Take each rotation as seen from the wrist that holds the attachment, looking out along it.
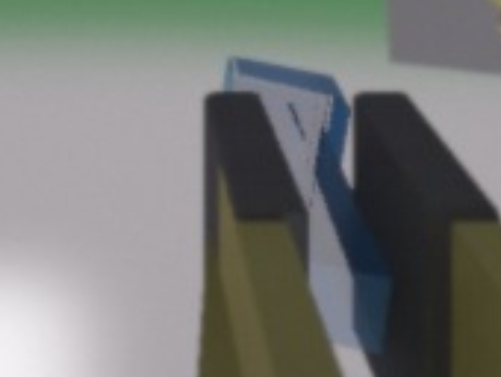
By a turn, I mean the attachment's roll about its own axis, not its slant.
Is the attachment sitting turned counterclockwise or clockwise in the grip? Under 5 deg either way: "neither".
clockwise
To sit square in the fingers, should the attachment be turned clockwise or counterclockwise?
counterclockwise
